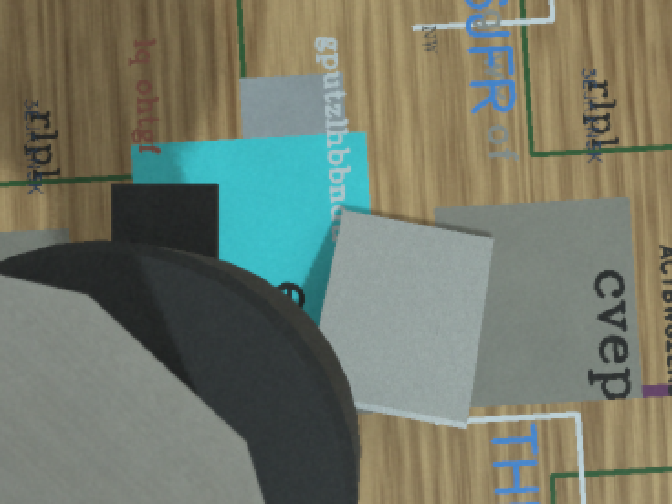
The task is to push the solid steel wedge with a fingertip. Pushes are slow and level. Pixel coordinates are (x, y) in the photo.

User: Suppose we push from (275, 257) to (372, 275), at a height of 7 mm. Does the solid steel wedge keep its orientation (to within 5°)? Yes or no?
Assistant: No
